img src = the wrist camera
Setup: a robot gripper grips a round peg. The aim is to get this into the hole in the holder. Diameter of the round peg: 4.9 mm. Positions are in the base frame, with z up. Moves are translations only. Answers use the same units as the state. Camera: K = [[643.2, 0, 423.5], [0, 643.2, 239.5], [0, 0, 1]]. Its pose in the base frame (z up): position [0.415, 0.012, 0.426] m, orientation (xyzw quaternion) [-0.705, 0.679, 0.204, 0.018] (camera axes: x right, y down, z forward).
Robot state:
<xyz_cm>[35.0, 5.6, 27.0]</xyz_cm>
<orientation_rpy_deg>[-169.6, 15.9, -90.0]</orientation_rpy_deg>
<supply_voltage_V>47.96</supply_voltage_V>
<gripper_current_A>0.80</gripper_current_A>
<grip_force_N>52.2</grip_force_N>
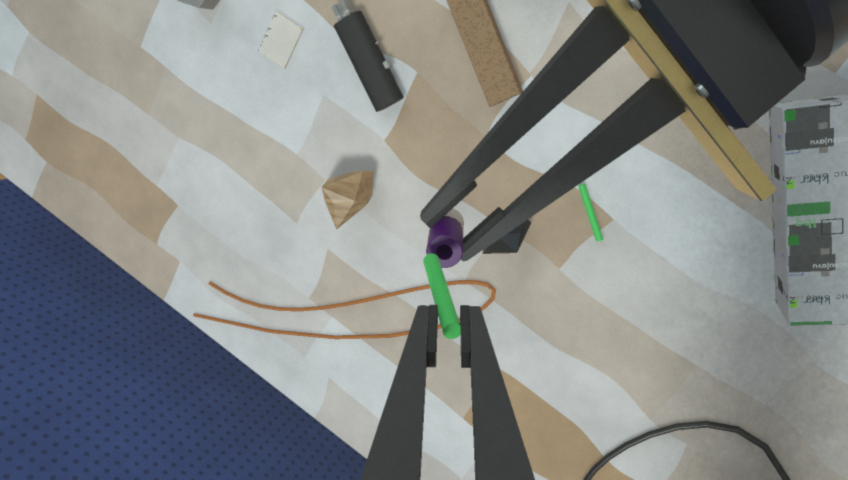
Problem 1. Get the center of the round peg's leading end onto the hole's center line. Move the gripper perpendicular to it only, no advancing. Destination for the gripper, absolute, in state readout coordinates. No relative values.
[35.0, 5.2, 26.9]
